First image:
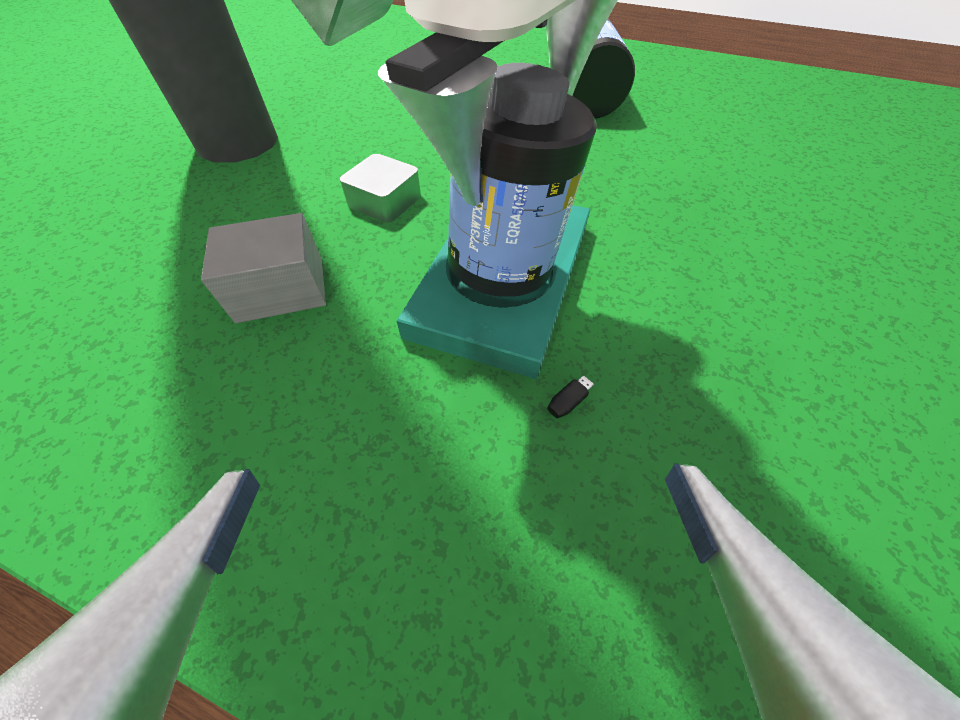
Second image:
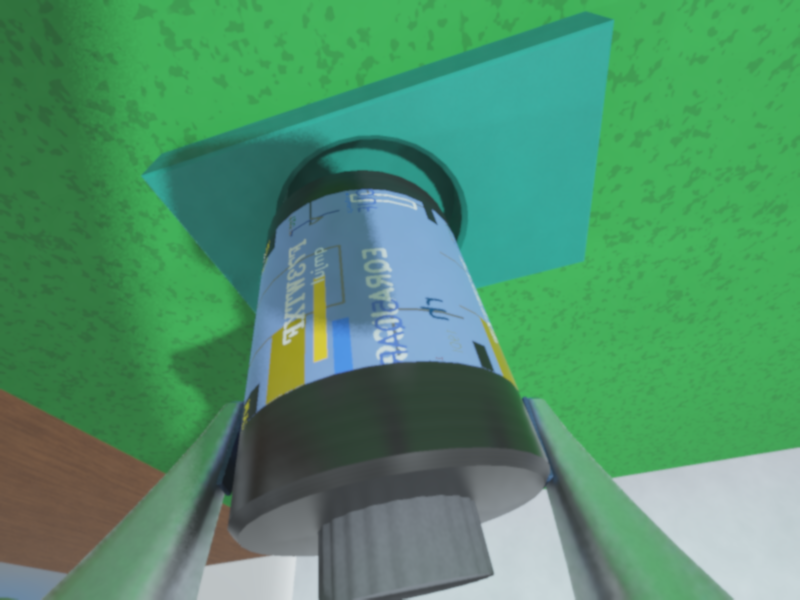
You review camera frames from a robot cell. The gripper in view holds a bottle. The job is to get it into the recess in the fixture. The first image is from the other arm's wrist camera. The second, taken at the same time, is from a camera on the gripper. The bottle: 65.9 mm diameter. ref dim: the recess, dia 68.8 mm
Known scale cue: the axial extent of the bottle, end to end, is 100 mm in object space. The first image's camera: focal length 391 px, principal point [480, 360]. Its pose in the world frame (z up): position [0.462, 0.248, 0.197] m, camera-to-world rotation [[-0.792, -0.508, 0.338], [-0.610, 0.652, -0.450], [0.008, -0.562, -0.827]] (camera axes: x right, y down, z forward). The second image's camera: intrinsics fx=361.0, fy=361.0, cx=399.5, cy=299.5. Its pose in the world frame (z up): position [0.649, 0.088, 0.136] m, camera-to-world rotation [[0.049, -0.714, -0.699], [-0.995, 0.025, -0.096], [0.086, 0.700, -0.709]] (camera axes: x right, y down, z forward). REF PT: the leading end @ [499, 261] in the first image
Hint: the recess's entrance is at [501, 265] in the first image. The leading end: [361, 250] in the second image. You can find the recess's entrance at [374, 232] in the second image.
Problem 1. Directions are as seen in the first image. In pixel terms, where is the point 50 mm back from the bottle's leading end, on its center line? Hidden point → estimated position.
[512, 187]
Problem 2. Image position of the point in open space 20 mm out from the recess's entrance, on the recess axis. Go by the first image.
[502, 241]
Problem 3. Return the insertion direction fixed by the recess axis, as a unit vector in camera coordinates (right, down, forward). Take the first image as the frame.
[-0.01, 0.56, 0.83]
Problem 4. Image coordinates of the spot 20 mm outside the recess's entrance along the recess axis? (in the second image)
[376, 265]
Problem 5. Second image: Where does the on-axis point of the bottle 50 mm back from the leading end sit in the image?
[377, 365]
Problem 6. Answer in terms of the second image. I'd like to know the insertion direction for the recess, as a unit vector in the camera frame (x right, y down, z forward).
[-0.09, -0.70, 0.71]
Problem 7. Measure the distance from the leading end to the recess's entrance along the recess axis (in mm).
8.5 mm
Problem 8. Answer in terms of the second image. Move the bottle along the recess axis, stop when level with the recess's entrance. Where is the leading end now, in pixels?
[360, 237]
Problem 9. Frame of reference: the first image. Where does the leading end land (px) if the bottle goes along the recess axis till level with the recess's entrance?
[499, 271]
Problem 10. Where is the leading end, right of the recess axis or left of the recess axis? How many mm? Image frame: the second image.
Left, 5.2 mm
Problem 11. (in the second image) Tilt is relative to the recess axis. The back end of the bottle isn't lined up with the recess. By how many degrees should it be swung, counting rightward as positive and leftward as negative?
-4°
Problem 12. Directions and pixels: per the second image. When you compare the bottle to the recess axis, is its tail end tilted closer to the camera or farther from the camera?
Farther
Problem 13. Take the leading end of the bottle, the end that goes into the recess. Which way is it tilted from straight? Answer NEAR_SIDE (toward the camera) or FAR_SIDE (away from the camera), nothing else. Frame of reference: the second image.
NEAR_SIDE
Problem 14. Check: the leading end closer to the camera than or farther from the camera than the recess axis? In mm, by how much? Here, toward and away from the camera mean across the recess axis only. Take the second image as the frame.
Farther, 2.2 mm
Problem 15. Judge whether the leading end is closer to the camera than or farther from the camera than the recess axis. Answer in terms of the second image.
Farther
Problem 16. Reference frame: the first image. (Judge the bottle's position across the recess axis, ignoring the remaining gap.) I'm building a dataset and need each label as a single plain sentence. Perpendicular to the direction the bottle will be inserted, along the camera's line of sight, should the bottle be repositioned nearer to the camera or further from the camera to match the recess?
It should be repositioned further from the camera.
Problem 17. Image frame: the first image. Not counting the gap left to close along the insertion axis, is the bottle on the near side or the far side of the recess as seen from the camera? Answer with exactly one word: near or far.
near
